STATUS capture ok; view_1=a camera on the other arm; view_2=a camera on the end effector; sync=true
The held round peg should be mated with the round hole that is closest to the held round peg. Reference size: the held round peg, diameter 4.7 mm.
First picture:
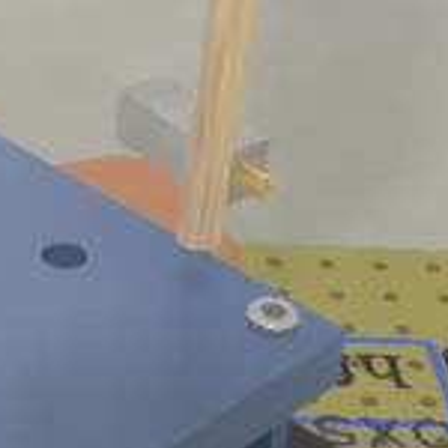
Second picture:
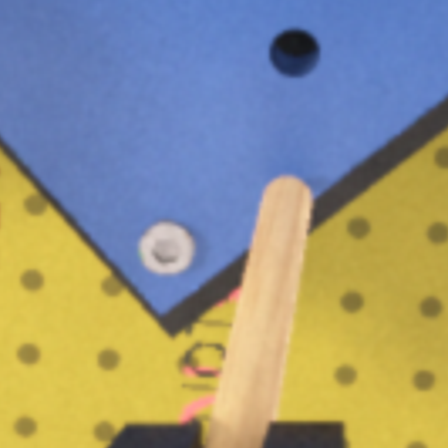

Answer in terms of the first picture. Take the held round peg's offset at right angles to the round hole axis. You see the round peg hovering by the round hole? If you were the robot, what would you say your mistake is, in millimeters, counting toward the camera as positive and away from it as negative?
-2.2 mm

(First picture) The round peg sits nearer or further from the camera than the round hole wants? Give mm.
Further, 2.2 mm.

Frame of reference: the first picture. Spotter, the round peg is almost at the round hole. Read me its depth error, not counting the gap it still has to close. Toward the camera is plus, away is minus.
-2.2 mm

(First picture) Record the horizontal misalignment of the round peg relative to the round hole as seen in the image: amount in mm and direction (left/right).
13.9 mm right

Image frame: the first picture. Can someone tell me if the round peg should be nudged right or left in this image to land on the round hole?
It should be nudged left.

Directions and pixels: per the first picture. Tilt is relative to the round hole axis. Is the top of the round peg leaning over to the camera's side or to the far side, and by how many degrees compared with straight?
To the camera's side, 2.2 degrees.
